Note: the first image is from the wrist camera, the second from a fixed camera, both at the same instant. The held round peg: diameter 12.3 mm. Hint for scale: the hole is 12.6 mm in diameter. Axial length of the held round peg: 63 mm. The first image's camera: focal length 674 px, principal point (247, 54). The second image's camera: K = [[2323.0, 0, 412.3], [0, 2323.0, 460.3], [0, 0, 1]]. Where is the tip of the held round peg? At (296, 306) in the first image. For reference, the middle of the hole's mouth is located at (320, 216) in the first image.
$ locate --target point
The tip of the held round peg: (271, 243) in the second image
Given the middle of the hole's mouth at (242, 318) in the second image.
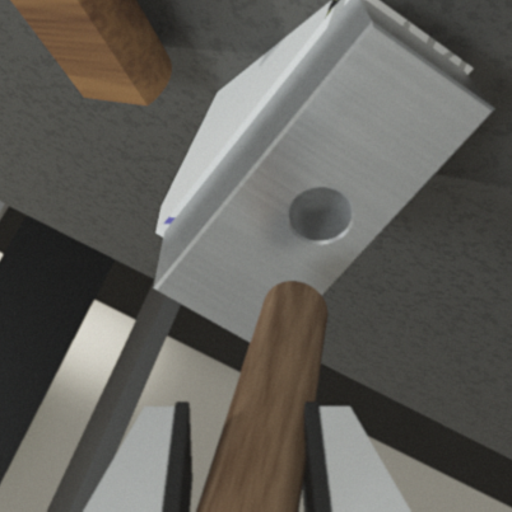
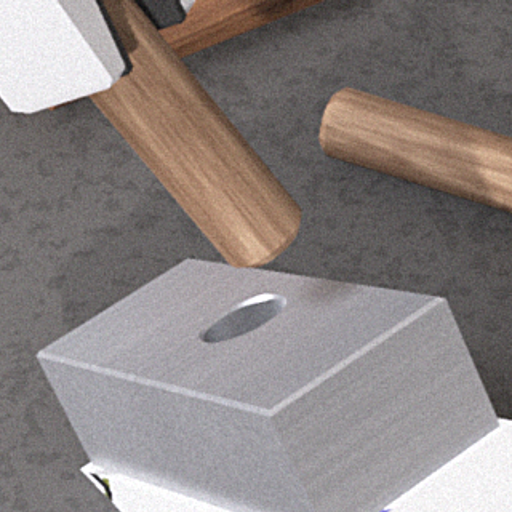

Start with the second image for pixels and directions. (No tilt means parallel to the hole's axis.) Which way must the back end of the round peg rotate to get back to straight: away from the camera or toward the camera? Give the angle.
Away from the camera, 5°
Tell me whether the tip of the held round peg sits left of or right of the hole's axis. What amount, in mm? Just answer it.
Right, 8 mm
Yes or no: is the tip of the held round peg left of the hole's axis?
No
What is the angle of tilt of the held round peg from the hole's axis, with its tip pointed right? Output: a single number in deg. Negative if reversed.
+14
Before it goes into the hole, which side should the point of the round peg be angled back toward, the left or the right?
It should be angled back toward the left.
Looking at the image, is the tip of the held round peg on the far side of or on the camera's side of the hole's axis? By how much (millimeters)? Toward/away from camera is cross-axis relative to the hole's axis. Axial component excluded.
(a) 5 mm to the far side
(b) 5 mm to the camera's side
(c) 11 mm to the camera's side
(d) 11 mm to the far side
c
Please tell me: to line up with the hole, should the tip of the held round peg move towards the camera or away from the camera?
Away
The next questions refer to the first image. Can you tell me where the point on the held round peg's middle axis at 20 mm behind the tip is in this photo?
(280, 373)
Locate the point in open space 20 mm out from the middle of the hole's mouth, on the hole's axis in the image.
(332, 282)
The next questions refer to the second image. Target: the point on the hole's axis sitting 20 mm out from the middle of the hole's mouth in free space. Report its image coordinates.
(183, 194)
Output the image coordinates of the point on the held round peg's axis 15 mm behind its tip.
(205, 162)
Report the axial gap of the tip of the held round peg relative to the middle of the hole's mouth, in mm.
12 mm
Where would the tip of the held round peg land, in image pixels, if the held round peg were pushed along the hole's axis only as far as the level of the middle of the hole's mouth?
(305, 316)
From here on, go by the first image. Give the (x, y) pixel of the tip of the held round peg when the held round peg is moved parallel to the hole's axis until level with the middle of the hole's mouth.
(292, 267)
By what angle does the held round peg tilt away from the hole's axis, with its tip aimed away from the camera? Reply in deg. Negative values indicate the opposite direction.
+11
